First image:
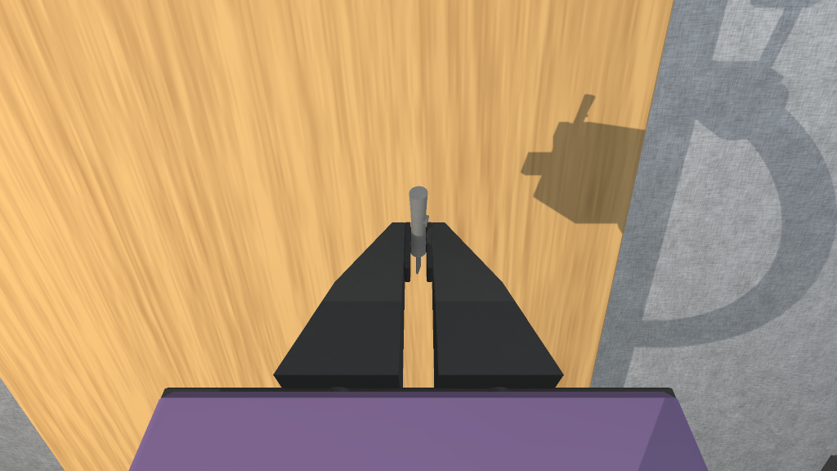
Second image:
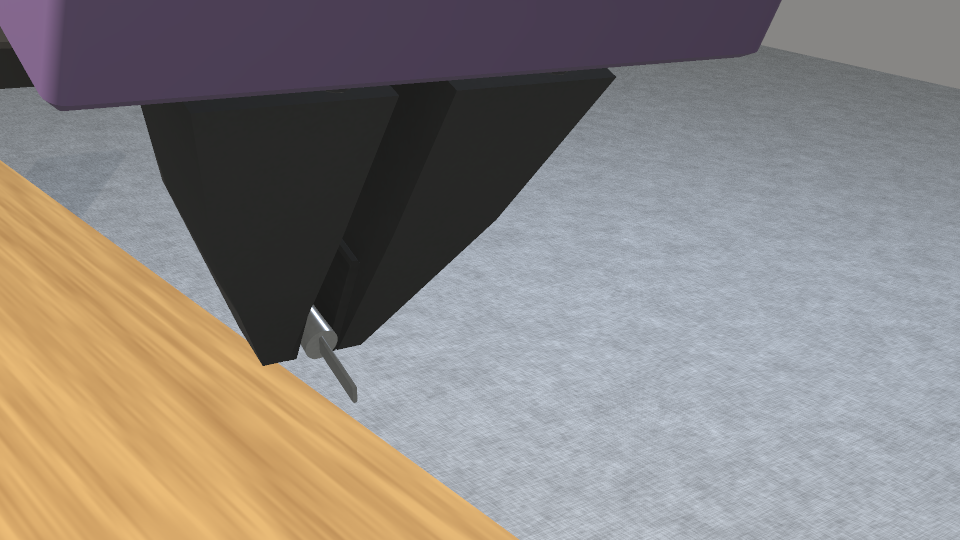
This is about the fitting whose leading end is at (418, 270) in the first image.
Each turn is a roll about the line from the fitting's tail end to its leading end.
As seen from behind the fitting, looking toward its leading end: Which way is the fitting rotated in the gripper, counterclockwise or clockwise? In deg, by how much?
clockwise, 16°
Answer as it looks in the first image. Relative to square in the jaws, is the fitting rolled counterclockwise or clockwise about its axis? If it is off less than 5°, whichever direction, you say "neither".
clockwise
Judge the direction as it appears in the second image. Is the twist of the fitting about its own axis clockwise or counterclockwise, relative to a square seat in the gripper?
counterclockwise
